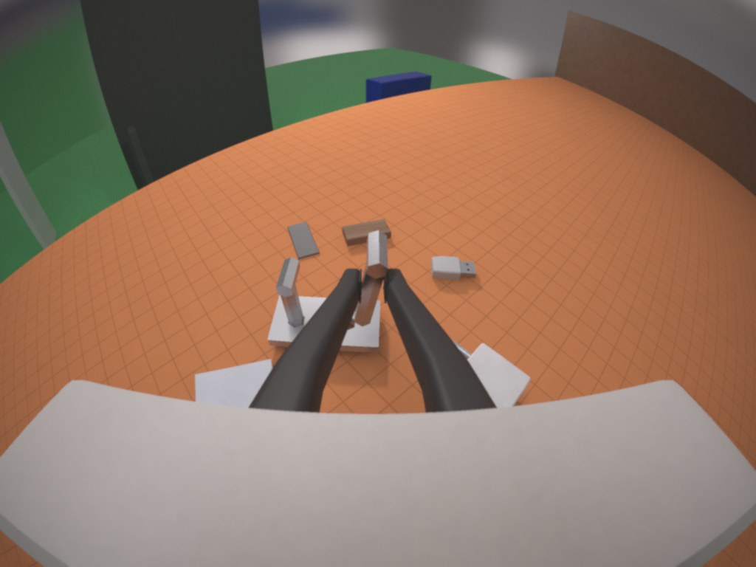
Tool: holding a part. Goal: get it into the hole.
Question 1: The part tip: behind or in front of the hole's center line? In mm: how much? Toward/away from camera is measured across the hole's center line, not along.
10.4 mm in front
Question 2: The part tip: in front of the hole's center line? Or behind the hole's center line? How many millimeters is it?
10.4 mm in front
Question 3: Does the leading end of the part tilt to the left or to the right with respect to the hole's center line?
left
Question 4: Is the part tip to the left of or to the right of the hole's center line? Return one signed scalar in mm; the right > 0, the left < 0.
8.4
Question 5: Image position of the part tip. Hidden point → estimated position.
(362, 319)
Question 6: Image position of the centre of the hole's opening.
(346, 323)
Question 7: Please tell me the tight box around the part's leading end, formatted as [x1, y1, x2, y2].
[355, 313, 368, 325]
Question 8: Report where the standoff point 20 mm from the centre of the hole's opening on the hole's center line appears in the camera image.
(345, 301)
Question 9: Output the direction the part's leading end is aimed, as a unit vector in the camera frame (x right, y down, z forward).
[-0.17, 0.63, 0.76]
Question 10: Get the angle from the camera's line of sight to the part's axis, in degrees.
34.3
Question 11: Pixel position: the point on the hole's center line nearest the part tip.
(345, 304)
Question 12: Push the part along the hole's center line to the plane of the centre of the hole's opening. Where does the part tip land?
(362, 337)
